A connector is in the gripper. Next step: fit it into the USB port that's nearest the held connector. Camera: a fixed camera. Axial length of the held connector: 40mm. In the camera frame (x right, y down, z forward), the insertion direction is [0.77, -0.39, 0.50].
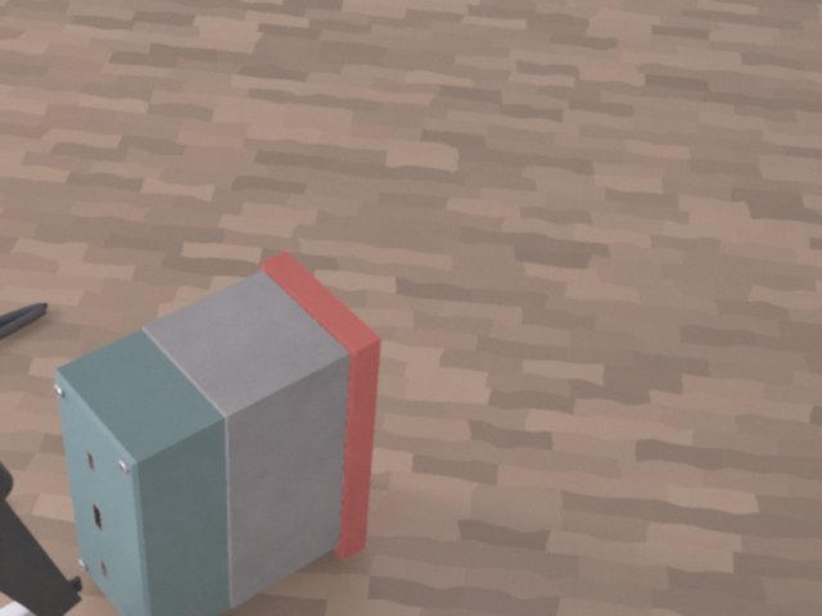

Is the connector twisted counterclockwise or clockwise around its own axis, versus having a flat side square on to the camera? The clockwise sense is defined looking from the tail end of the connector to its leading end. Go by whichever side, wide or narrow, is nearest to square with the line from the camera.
Counterclockwise
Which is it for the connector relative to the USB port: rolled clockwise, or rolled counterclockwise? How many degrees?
Hard to tell from this view: somewhere between 11° clockwise and 18° counterclockwise. I'd look again from closer, or from another side.
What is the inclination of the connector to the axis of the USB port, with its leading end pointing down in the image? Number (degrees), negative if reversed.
-1
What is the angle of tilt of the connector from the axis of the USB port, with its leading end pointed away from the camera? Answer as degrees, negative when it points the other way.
0
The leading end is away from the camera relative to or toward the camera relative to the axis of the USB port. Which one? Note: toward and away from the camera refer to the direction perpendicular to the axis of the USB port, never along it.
Away
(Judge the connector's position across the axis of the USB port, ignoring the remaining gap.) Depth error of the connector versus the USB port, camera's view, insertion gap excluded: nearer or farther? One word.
farther
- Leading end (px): [80, 582]
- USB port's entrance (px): [103, 568]
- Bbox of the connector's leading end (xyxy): [78, 575, 82, 589]
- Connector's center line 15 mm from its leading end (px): [46, 601]
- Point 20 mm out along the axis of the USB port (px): [58, 594]
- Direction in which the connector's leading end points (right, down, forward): [0.76, -0.40, 0.50]
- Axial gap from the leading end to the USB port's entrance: 0.98 cm
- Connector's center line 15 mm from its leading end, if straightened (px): [45, 601]
